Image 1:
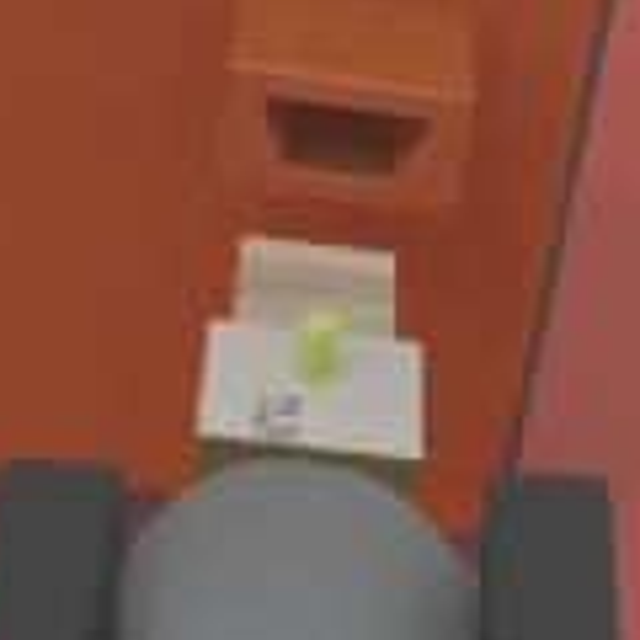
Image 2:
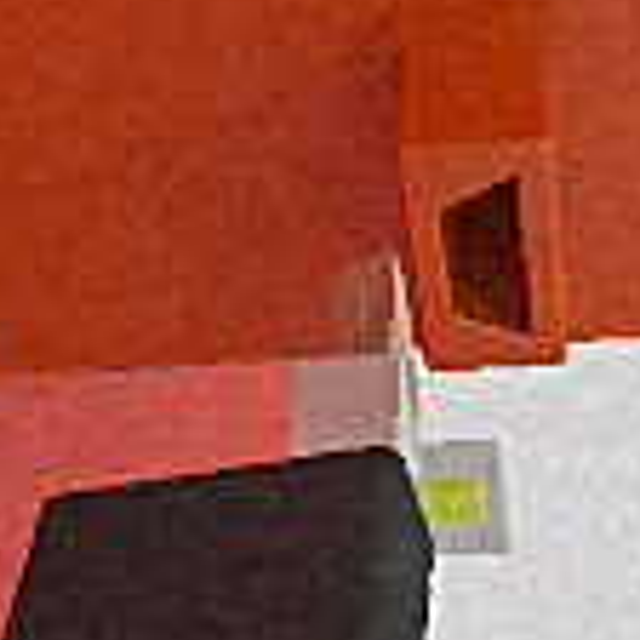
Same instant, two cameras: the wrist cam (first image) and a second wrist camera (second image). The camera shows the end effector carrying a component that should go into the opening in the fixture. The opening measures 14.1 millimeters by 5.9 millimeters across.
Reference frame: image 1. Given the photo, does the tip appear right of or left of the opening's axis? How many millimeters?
1.3 mm left
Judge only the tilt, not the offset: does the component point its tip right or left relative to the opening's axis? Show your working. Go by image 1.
Tip at [314, 268]
30 mm back along its center line: [305, 480]
If it were straight, that would be at [293, 479]
The difference has a component of 11.9 px right
At about 14.46 px/mm, that's 11.9 / 14.46 = 0.8 mm
Its back end leans asin(0.8 / 30) = 2° that way, so its tip points left
=> Left
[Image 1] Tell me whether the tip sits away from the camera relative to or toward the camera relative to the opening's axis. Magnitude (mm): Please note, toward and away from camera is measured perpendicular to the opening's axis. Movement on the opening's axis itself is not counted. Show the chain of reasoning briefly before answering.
Image 1: tip at [314, 268], opening at [342, 143]
Image 2: tip at [377, 315], opening at [484, 264]
Let g be the gap along the axis, d the offset away from image 1's camera, and s the offset to the right in image 1
s ≈ -1.3 mm
In image 1 it looks 10.0 mm out along the axis: 0.45 g + 0.9 d + 0.01 s = 10.0
In image 2 it looks -7.7 mm across the axis (right is positive): -0.99 d + 0.16 s = -7.7
Solving: g = 7.1 mm, d = 7.6 mm
=> 7.6 mm away
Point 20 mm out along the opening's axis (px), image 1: [331, 265]
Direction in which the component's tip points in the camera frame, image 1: [-0.01, -0.53, 0.85]
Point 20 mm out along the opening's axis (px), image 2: [483, 427]
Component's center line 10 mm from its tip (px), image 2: [372, 402]
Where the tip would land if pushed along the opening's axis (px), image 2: [381, 260]
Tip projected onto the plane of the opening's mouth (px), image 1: [319, 225]
